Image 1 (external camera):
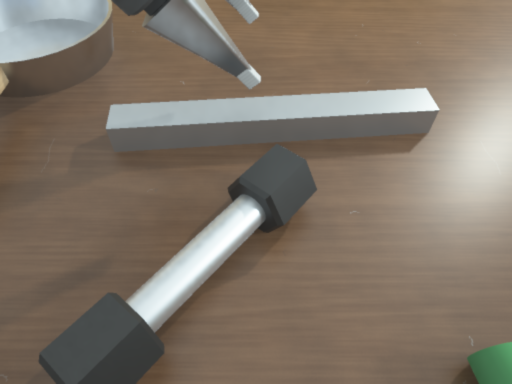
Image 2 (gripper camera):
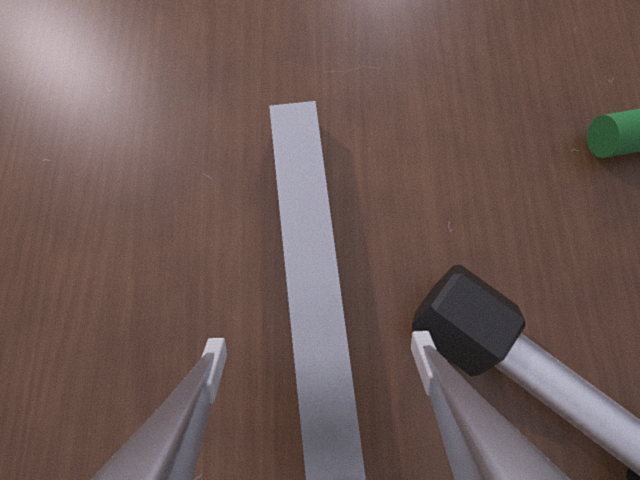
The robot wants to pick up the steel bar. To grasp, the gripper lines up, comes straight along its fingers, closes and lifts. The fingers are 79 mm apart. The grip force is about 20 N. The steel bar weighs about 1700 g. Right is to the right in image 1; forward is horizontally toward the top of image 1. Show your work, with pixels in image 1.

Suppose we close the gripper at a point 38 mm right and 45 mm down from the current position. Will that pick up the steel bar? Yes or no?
Open fingertips: (296, 70) and (304, 130)
Their height above the table: 36 mm
Way in: clear.
Between the pads: nothing. They close 10 mm short of it.
Answer: No
